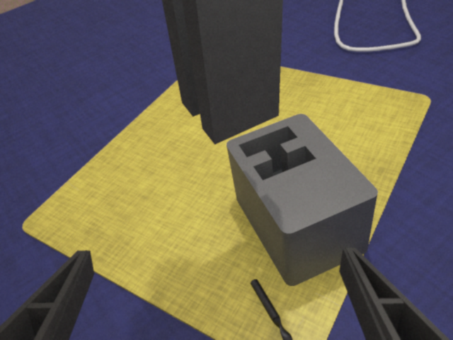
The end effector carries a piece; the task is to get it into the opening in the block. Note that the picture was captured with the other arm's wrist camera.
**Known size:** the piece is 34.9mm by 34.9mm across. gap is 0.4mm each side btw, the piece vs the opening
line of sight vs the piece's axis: 48.9°
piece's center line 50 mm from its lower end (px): (221, 16)
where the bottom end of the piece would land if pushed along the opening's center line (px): (241, 184)

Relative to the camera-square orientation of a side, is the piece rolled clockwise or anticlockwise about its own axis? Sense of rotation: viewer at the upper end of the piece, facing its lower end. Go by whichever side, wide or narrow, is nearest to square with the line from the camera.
anticlockwise
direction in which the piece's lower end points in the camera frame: [0.06, 0.65, 0.76]
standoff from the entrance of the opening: 54 mm

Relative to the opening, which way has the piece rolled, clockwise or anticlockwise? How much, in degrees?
anticlockwise, 6.7°

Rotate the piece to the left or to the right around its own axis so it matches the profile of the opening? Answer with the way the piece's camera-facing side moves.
left

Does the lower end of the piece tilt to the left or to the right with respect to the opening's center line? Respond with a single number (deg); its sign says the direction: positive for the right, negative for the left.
-3.9

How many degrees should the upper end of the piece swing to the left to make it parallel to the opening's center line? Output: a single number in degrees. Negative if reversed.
3.9

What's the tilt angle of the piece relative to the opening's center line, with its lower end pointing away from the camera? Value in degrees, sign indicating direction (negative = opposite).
4.1

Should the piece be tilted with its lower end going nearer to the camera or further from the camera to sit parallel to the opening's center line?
nearer
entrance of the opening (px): (276, 151)
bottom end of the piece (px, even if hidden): (229, 111)

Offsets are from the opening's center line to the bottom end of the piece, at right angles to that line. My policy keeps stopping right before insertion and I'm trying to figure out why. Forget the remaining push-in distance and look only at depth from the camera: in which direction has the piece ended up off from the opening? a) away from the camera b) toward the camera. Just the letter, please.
b

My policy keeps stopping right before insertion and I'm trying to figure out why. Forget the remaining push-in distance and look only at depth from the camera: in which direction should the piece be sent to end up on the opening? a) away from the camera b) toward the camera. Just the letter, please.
a

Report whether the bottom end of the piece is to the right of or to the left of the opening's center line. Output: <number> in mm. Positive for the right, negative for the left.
-23

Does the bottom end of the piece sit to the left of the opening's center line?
yes
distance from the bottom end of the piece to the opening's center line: 33 mm
